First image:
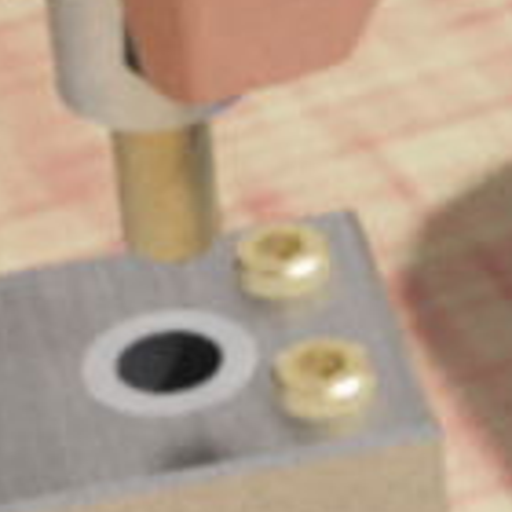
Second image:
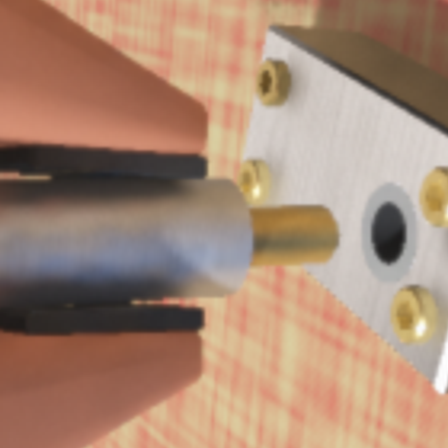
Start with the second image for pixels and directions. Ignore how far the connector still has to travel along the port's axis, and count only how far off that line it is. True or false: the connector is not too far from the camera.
True
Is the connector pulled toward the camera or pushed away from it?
pulled
